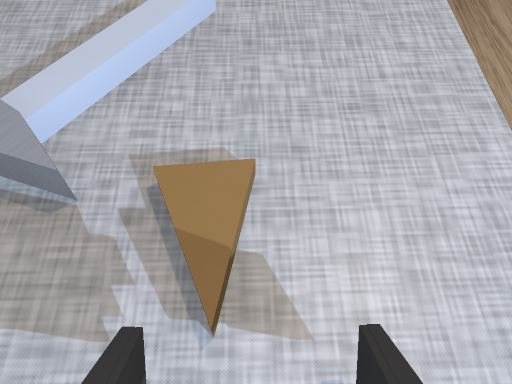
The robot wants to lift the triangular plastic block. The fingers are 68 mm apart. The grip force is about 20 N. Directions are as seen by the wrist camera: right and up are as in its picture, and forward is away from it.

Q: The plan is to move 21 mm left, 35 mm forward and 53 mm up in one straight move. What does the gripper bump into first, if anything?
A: Nothing

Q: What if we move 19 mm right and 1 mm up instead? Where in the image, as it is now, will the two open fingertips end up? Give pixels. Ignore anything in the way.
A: (204, 352) and (415, 350)

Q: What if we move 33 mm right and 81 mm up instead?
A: (248, 105) and (460, 104)
